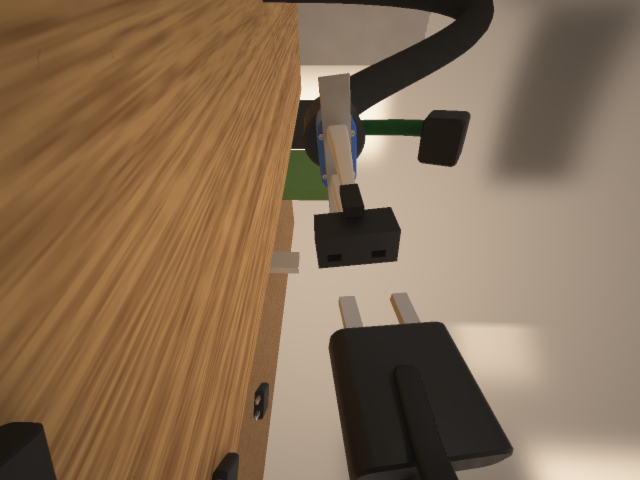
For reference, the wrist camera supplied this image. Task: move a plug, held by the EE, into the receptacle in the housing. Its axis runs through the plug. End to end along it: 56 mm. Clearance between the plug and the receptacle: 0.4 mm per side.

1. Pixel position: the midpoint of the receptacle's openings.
(356, 256)
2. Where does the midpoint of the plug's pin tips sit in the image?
(372, 296)
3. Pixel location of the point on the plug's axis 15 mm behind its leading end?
(383, 328)
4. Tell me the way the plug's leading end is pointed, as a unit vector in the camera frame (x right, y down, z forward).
[-0.12, -0.63, 0.76]
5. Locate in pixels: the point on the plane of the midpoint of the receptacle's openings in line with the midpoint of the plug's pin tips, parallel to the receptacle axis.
(361, 251)
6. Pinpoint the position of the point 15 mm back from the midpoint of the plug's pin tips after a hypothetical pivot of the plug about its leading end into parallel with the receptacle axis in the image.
(379, 329)
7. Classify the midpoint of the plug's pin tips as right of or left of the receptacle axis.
Right
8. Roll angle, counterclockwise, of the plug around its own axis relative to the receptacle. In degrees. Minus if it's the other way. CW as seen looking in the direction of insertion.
-9
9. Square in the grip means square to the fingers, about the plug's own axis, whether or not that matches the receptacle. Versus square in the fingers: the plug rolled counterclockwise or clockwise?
Clockwise
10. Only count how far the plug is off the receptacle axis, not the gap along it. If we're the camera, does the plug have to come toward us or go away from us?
away from us
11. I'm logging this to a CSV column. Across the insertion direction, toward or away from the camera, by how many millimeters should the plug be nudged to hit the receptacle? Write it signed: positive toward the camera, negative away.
-2.6
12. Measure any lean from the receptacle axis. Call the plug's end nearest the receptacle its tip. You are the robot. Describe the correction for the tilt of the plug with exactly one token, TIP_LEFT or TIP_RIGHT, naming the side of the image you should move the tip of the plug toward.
TIP_RIGHT
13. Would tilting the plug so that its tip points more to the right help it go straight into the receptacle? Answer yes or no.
yes
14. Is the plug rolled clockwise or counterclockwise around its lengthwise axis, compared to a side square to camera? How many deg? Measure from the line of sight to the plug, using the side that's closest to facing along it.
Clockwise, 22°
